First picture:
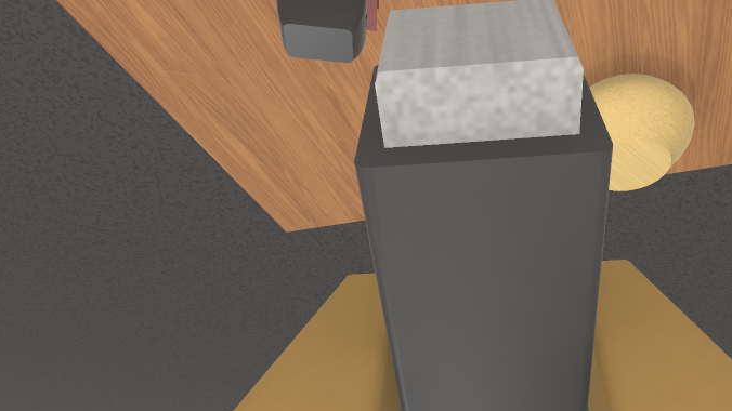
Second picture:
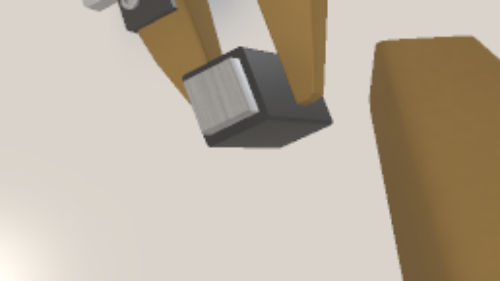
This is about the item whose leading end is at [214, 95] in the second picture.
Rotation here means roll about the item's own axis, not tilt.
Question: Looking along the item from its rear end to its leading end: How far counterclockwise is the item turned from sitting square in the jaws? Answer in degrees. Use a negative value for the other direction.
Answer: -1
